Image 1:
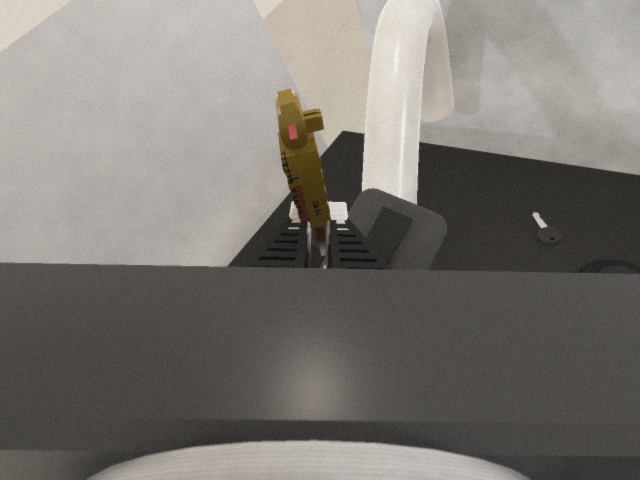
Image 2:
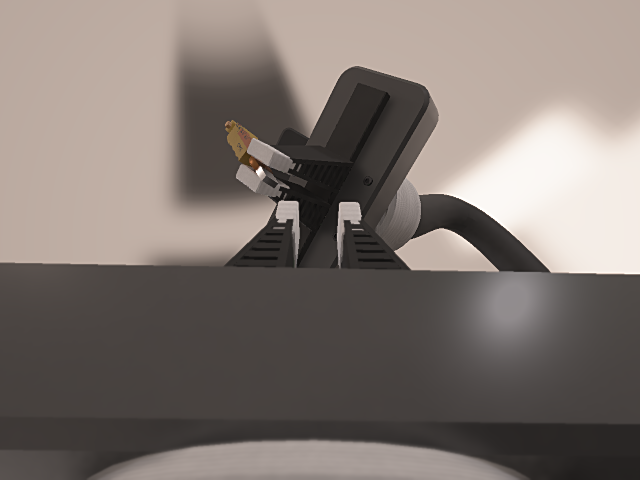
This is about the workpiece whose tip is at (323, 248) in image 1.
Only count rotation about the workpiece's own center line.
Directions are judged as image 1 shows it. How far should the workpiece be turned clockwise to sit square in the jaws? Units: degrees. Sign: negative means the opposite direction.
10
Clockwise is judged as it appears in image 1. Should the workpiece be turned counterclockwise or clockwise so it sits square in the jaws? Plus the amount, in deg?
10 degrees clockwise
